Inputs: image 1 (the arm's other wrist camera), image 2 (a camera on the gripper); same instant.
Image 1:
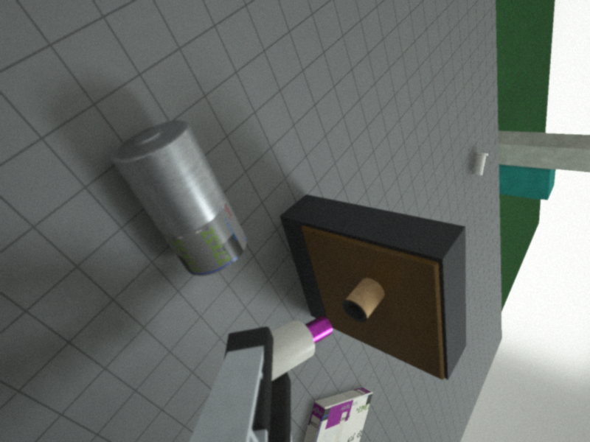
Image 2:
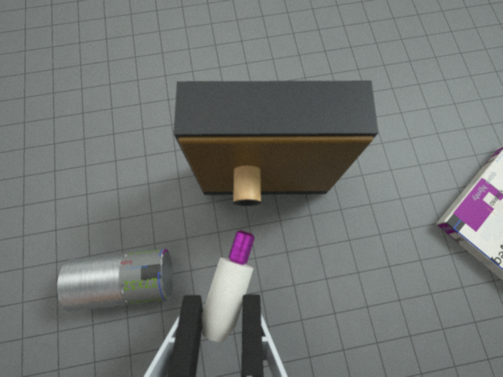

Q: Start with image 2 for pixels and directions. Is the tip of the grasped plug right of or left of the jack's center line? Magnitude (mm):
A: left, 0.4 mm
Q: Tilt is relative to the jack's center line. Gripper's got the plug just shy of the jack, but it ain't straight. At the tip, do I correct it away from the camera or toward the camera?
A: Away
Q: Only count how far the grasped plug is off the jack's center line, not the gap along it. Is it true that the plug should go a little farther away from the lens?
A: No
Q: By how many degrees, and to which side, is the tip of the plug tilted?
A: 18° to the right
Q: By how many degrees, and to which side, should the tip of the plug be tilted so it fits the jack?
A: 18° to the left
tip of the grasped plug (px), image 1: [326, 324]
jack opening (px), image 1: [354, 311]
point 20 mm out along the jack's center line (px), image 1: [327, 345]
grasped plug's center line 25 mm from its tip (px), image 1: [280, 350]
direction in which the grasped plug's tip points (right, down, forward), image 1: [0.76, -0.23, 0.61]
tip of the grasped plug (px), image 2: [246, 232]
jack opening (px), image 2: [247, 202]
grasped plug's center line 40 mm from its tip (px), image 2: [217, 322]
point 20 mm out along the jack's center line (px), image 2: [247, 249]
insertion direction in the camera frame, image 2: [-0.01, -0.96, 0.28]
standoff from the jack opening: 11.9 mm
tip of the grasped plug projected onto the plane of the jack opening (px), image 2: [246, 205]
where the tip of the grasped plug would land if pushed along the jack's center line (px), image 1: [342, 305]
